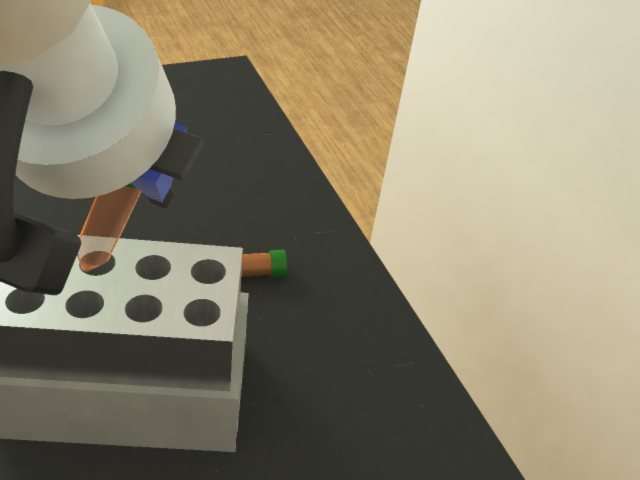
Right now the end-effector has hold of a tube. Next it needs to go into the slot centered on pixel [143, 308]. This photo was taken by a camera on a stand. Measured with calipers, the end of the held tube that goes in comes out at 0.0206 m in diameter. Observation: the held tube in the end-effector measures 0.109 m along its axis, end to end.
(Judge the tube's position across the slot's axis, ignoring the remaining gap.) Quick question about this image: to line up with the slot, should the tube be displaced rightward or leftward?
It should be displaced rightward.
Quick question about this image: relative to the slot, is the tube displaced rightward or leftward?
It's displaced leftward.
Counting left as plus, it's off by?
32.4 mm
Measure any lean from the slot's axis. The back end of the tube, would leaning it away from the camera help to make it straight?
Yes
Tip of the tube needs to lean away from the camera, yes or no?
No
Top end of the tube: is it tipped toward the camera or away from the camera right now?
toward
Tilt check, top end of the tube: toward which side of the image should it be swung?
Left
